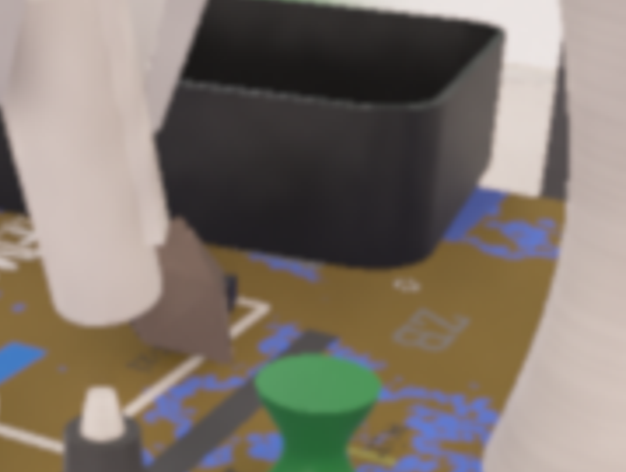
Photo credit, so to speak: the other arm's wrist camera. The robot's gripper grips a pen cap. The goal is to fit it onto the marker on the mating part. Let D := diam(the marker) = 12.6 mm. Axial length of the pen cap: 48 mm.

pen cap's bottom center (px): [108, 294]
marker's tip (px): [101, 393]
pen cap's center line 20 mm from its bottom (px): [81, 176]
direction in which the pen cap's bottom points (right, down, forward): [0.08, 0.74, 0.66]
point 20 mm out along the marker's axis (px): [95, 265]
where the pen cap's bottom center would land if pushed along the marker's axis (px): [111, 361]

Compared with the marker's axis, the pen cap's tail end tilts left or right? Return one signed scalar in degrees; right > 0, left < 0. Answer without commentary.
-9

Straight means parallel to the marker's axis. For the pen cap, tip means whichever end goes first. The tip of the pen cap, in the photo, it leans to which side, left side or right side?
right

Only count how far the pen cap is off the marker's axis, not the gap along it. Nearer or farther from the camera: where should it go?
nearer

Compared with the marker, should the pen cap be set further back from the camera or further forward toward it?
Further forward

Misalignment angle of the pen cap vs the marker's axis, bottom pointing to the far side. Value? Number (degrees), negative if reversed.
11

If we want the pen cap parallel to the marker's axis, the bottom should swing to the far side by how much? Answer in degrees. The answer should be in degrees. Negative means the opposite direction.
-11

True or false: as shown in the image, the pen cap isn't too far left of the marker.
True

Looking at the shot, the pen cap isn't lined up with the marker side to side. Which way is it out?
Right
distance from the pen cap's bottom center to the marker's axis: 1.1 cm
